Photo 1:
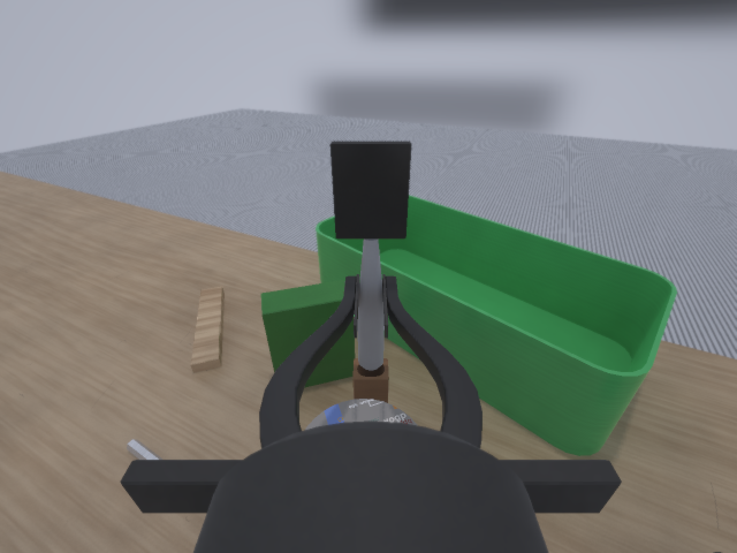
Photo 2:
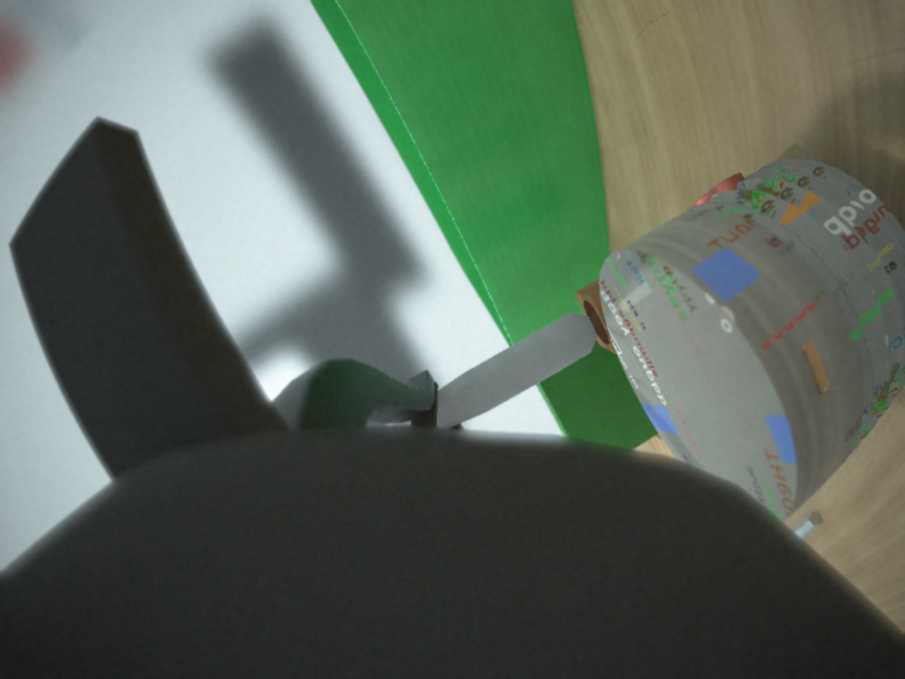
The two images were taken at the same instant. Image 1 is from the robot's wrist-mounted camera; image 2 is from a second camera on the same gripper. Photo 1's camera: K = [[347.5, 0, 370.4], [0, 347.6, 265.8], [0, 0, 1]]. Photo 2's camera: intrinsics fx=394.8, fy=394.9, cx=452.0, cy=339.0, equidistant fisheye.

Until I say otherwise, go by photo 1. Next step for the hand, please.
It's lined up and straight, so push it straight in.
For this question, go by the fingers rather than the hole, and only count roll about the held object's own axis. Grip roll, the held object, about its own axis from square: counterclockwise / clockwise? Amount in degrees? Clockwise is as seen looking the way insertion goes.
0.0 degrees
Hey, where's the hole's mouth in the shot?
(370, 368)
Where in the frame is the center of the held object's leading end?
(370, 366)
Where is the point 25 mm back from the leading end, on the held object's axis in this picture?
(370, 332)
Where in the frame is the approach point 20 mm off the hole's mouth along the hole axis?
(370, 342)
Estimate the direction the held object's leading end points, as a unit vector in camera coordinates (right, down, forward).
[0.00, 0.85, 0.53]
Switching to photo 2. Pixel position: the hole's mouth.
(596, 322)
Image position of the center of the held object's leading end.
(590, 326)
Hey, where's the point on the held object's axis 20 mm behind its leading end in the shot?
(533, 359)
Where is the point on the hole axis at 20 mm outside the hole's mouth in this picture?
(539, 356)
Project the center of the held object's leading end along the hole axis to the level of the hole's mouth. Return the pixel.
(596, 322)
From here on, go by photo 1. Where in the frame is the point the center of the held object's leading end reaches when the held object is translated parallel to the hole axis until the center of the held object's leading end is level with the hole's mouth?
(370, 368)
